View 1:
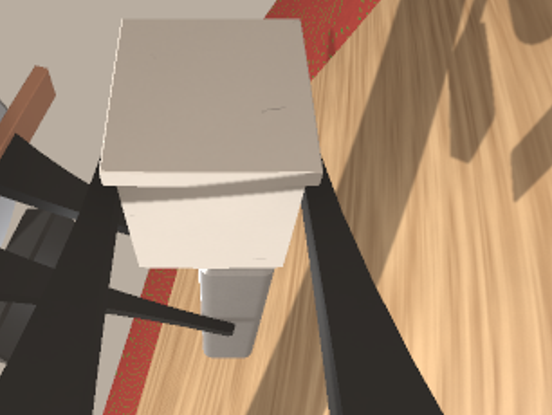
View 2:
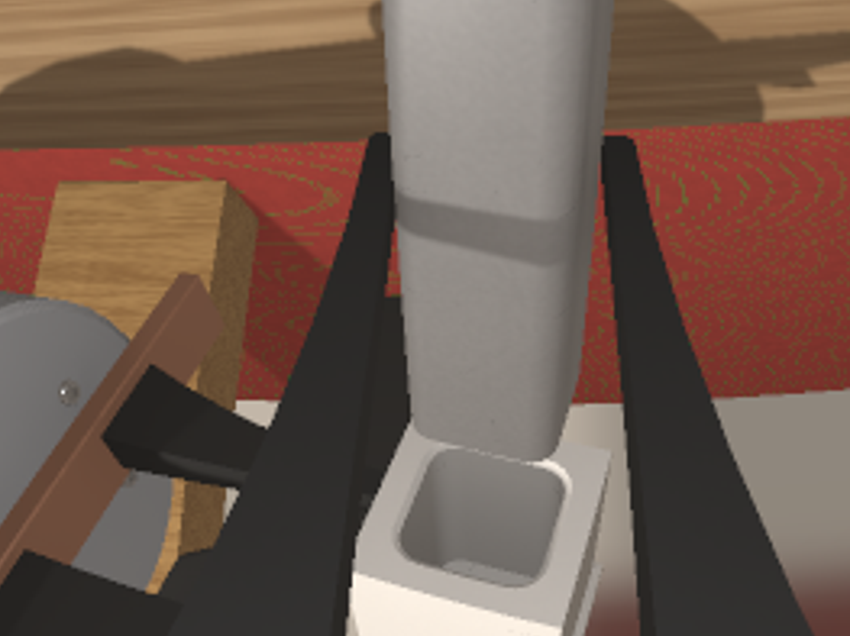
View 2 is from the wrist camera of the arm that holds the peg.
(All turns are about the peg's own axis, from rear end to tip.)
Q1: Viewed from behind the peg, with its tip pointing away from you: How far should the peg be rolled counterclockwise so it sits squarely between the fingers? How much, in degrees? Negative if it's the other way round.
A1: 15
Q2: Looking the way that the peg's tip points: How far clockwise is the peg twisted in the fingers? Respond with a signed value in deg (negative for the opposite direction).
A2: 15
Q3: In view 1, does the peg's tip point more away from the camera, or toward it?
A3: Toward
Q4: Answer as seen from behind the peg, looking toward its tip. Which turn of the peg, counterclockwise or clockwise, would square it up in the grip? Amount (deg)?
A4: 15° counterclockwise
